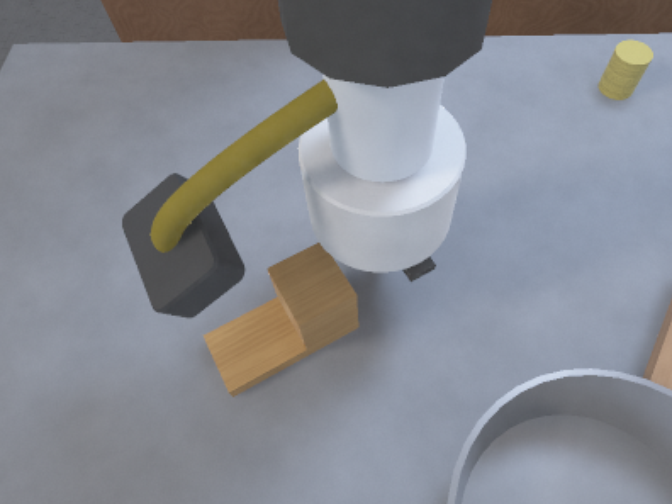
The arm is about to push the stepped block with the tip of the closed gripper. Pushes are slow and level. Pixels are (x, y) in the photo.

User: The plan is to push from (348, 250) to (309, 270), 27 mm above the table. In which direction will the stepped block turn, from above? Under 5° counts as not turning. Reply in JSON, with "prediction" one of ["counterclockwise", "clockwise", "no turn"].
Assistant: {"prediction": "counterclockwise"}
